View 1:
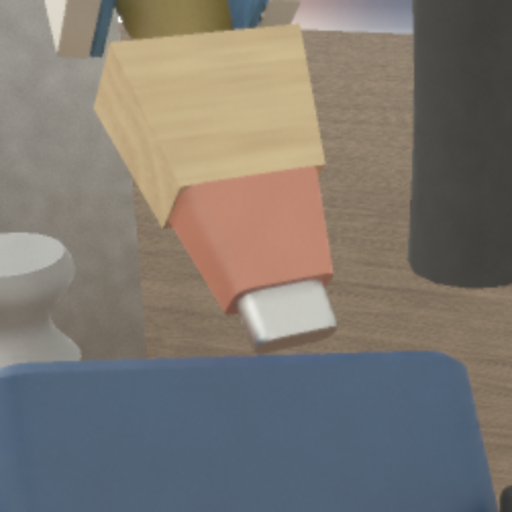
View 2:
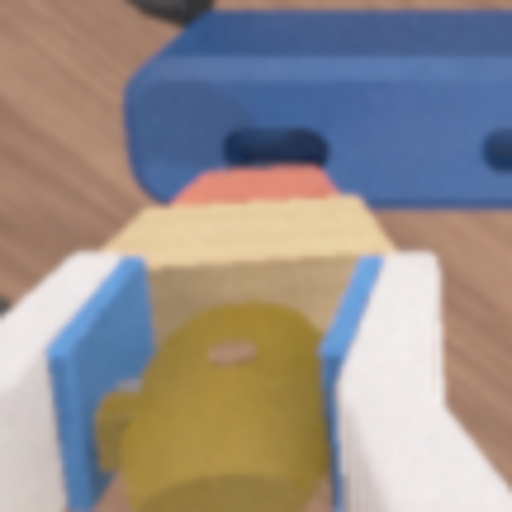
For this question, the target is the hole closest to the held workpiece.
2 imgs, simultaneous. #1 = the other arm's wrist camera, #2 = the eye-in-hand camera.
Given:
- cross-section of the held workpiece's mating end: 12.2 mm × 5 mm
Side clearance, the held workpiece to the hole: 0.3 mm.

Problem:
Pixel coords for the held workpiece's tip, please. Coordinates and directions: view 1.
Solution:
(296, 340)
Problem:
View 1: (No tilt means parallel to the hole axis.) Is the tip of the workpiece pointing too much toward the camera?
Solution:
No
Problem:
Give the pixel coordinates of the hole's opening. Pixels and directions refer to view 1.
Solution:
(310, 382)
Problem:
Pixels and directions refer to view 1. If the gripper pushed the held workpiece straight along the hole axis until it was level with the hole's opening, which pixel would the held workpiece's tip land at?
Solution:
(304, 387)
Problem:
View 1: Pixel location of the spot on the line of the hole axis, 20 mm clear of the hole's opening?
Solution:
(283, 238)
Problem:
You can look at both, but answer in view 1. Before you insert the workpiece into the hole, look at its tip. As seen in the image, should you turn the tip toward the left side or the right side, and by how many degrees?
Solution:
The left side, 9 degrees
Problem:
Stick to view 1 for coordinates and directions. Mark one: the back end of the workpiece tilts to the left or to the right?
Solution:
left
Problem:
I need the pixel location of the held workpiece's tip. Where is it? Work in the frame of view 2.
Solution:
(265, 184)
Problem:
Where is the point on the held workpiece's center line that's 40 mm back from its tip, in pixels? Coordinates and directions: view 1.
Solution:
(197, 70)
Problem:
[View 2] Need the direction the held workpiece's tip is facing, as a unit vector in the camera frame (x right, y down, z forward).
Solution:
[-0.18, -0.30, 0.94]
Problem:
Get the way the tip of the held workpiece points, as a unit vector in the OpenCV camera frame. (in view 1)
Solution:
[0.32, 0.93, -0.17]
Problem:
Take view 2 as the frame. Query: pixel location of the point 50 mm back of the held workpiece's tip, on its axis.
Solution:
(239, 378)
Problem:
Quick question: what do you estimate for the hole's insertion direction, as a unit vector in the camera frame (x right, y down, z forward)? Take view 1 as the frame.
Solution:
[0.16, 0.96, -0.24]
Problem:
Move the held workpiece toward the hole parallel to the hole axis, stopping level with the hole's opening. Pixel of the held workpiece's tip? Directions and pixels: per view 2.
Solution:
(278, 165)
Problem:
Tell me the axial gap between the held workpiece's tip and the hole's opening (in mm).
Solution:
6.5 mm
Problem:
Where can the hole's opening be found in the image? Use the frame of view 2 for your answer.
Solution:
(276, 151)
